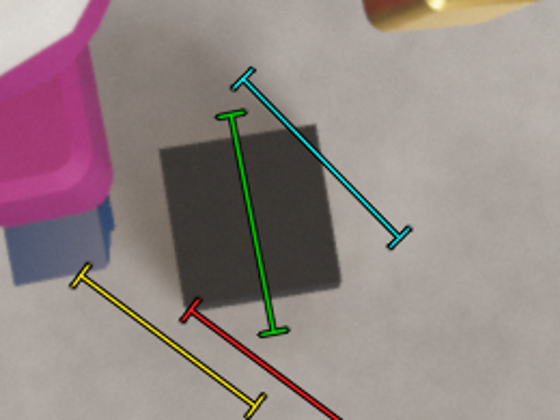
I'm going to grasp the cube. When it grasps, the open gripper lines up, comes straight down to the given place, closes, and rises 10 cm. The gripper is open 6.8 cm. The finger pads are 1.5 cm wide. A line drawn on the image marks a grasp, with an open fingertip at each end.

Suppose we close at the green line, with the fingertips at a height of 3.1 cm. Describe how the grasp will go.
It's held firmly, and lifts cleanly.
